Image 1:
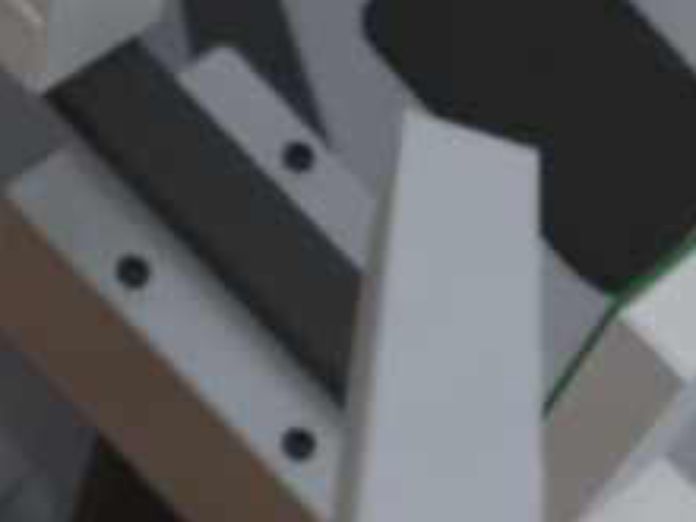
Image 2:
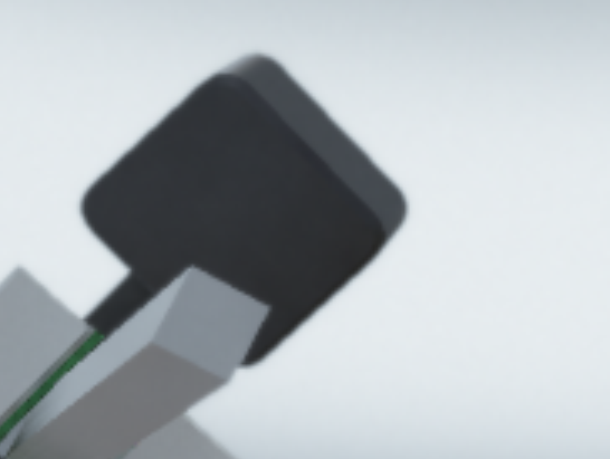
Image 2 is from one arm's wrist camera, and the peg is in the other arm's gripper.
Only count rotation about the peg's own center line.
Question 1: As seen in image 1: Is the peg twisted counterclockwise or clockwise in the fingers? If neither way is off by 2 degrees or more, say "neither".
clockwise
